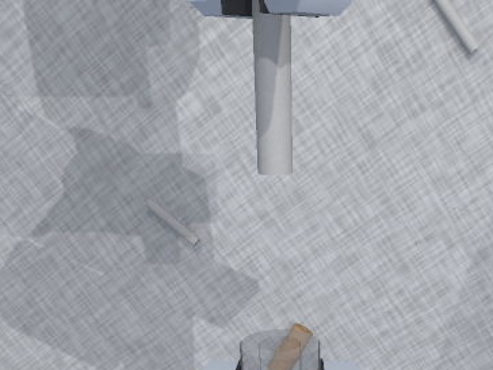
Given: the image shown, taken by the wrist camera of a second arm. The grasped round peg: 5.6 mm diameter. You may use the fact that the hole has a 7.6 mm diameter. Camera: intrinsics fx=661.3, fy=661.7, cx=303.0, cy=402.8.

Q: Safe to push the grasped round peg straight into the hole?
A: Yes. It's lined up and straight, so slide it straight in.
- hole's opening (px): [280, 343]
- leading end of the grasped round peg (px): [275, 172]
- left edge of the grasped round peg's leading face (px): [257, 173]
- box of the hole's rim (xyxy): [259, 335, 300, 351]
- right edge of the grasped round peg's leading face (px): [292, 172]
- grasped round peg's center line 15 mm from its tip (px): [272, 68]
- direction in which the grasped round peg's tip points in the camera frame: [0.01, 0.89, 0.46]
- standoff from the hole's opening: 29.6 mm
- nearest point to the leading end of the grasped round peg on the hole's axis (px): [276, 172]
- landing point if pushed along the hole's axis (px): [279, 343]
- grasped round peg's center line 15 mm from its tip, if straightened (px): [272, 68]
